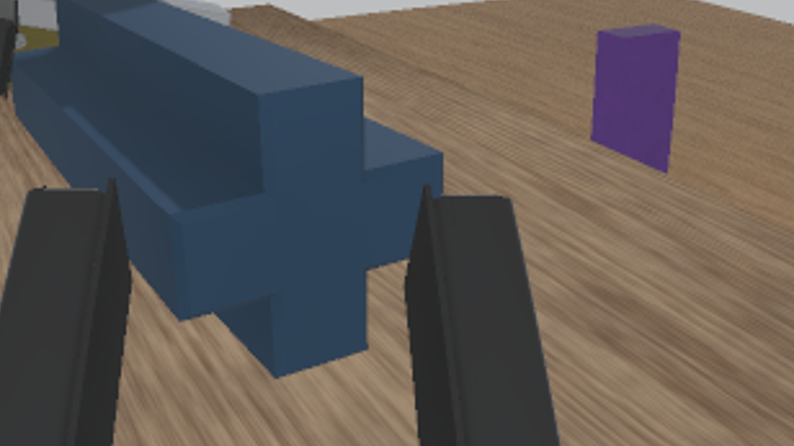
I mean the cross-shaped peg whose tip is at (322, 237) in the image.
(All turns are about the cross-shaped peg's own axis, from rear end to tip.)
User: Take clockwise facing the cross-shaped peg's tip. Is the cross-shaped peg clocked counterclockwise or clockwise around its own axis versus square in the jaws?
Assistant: Counterclockwise
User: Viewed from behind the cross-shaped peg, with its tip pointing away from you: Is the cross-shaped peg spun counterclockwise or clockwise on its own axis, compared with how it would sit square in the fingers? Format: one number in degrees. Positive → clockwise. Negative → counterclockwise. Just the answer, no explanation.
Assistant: 16
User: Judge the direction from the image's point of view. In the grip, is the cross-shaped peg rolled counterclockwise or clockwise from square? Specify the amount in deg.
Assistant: Counterclockwise, 16°
